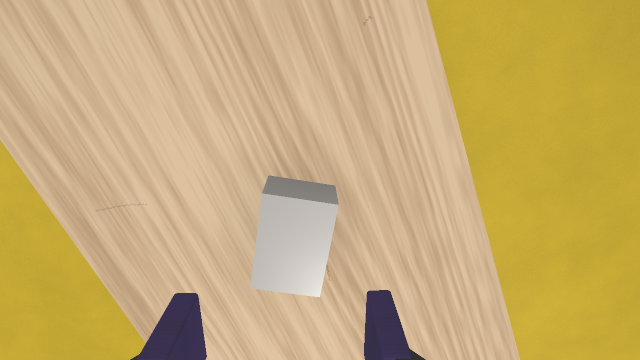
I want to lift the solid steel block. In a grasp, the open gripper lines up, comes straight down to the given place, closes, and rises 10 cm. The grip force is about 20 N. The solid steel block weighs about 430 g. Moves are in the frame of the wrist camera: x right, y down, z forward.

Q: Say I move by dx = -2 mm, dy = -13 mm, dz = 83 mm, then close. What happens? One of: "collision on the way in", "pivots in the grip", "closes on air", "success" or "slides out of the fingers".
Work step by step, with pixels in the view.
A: Open fingertips: [248, 241] and [342, 240]
Their height above the table: 7 mm
Way in: clear.
The fingers overlap it by 20 mm from their tips.
Width at the pads: 40 mm
Once gripped, the pads press on it head-on.
Weight: about 430 g
Center of mass: [293, 235], 7 mm horizontally from the middle of where it's gripped
The pads can hold that.
Answer: success

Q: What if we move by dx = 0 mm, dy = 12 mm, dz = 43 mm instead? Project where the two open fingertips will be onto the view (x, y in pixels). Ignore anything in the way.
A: [234, 313] and [352, 311]
